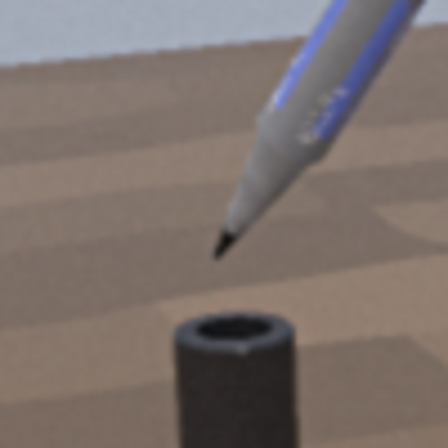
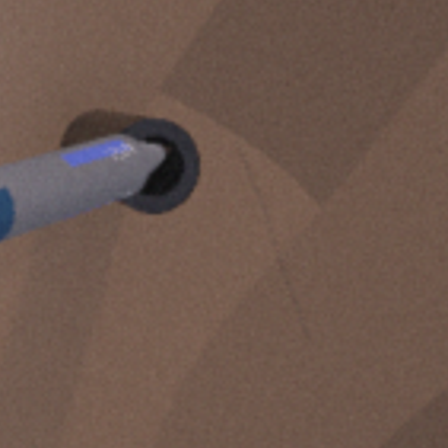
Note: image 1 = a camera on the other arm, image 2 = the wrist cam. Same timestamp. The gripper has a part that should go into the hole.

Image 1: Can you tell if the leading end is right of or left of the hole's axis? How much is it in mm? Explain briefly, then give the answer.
Leading end at (215, 257), hole at (233, 328)
Gap along the axis ≈ 9.2 mm
Pushed straight in, it lands at (219, 335)
Its miss has a component of 14.7 px left
Scale that way ≈ 8.74 px/mm
Offset = 14.7 / 8.74 = 1.7 mm
So: 1.7 mm left
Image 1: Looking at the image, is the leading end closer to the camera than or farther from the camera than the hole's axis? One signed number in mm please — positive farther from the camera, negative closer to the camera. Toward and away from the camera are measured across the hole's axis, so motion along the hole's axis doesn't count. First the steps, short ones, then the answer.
Image 1: leading end at (215, 257), hole at (233, 328)
Image 2: leading end at (168, 150), hole at (154, 166)
Let g be the gap along the axis, d the offset away from image 1's camera, and s the offset to the right in image 1
s ≈ -1.7 mm
In image 1 it looks 8.1 mm out along the axis: 0.95 g + 0.3 d = 8.1
In image 2 it looks 1.2 mm out along the axis: 0.22 g + 0.77 d - 0.6 s = 1.2
Solving: g = 9.3 mm, d = -2.4 mm
So: -2.4
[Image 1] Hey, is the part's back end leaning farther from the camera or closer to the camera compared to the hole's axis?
Closer
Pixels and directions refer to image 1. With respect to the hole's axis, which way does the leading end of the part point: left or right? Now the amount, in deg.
30° left
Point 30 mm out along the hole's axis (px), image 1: (222, 66)
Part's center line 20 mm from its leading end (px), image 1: (303, 118)
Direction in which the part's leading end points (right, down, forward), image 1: [-0.49, 0.66, 0.57]
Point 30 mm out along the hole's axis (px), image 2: (201, 180)
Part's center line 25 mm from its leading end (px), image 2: (95, 173)
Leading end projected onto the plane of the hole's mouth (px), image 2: (155, 147)
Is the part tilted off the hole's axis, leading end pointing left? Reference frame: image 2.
No
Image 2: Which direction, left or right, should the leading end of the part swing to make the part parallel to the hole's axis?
Left
